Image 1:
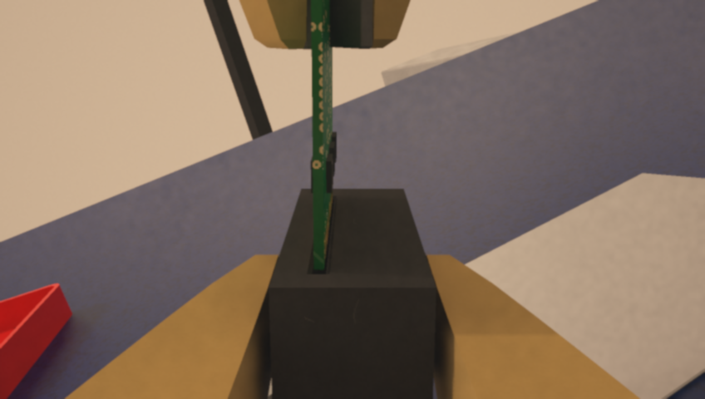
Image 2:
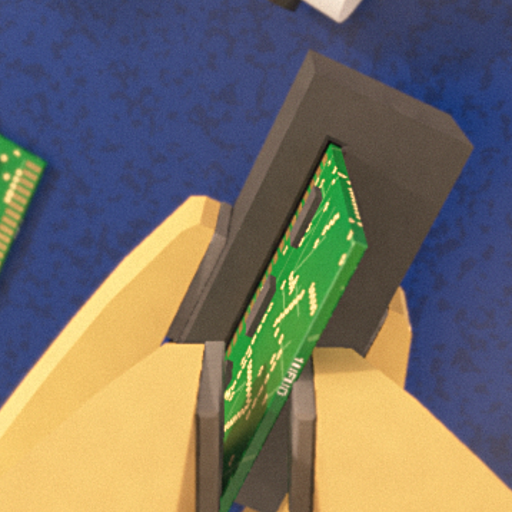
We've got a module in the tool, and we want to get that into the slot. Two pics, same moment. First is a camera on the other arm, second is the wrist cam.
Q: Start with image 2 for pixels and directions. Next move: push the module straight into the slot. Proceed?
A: Yes. It's lined up and straight, so guide it straight in.
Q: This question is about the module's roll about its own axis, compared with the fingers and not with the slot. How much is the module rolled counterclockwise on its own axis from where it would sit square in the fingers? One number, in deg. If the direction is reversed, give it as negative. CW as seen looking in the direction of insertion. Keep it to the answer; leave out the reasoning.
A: -24
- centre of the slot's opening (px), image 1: (325, 227)
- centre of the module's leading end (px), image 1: (325, 226)
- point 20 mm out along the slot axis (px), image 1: (324, 125)
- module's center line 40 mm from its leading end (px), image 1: (323, 13)
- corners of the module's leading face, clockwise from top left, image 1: (325, 196), (332, 196), (324, 269), (313, 269)
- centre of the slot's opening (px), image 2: (258, 298)
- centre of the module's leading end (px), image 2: (258, 298)
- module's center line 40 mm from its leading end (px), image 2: (257, 420)
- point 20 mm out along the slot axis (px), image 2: (257, 352)
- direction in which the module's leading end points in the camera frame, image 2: [0.03, -0.30, 0.95]
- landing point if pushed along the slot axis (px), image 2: (258, 298)
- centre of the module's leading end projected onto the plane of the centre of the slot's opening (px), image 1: (325, 227)
